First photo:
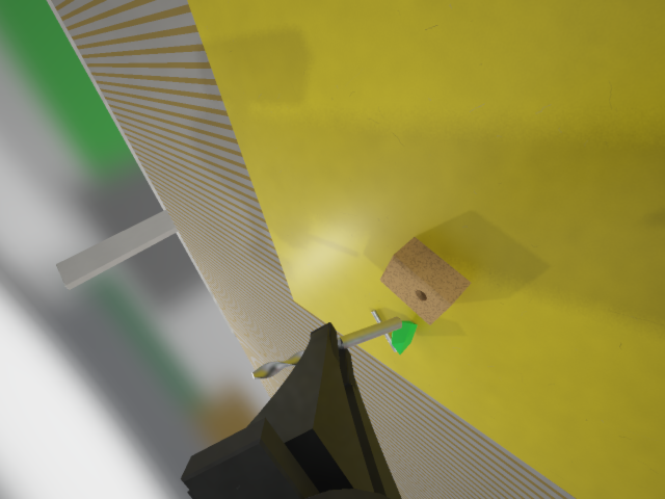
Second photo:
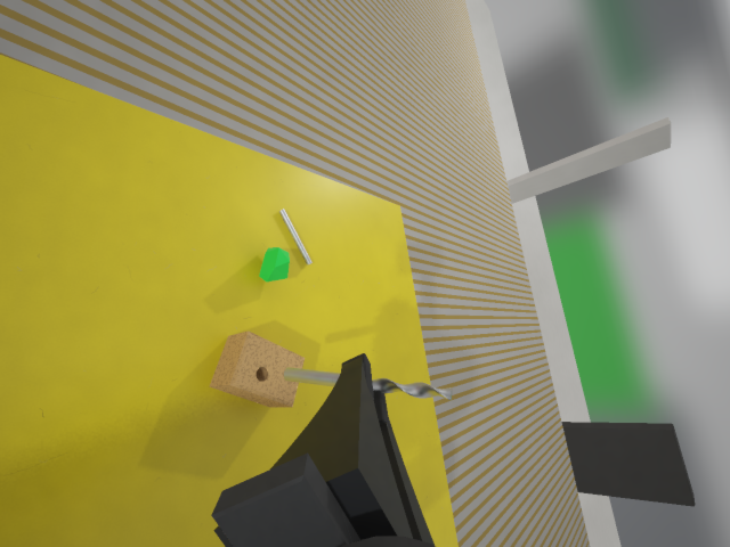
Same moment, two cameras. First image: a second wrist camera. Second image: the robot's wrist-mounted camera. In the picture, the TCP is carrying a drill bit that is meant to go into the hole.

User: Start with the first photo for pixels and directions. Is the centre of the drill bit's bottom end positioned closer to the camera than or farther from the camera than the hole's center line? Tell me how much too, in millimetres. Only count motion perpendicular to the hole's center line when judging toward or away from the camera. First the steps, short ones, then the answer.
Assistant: The first photo: leading end at (399, 322), hole at (420, 295)
The second photo: leading end at (286, 373), hole at (262, 374)
Let g be the gap along the axis, d the offset away from the first photo's camera, and s the offset to the right in the first photo
s ≈ 1.6 mm
In the first photo it looks 19.3 mm out along the axis: 0.82 g + 0.57 d = 19.3
In the second photo it looks 1.3 mm across the axis (down is positive): -0.9 d - 0.43 s = 1.3
Solving: g = 25.1 mm, d = -2.2 mm
=> 2.2 mm closer
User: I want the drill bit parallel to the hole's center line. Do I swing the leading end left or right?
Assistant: Left
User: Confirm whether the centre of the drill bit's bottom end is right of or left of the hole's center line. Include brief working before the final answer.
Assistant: Leading end at (399, 322), hole at (420, 295)
Gap along the axis ≈ 25.1 mm
Pushed straight in, it lands at (424, 296)
Its miss has a component of 2.8 px right
Scale that way ≈ 1.7 px/mm
Offset = 2.8 / 1.7 = 1.6 mm
=> Right
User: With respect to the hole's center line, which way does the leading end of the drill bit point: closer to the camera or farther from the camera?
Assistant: Farther
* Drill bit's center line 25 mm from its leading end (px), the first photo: (361, 335)
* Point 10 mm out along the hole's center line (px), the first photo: (411, 305)
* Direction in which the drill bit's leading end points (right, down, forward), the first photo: [0.90, -0.23, 0.36]
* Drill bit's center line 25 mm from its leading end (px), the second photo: (328, 378)
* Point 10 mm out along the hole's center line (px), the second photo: (273, 372)
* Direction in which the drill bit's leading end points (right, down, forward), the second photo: [-0.93, 0.00, 0.38]
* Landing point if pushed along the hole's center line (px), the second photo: (259, 376)
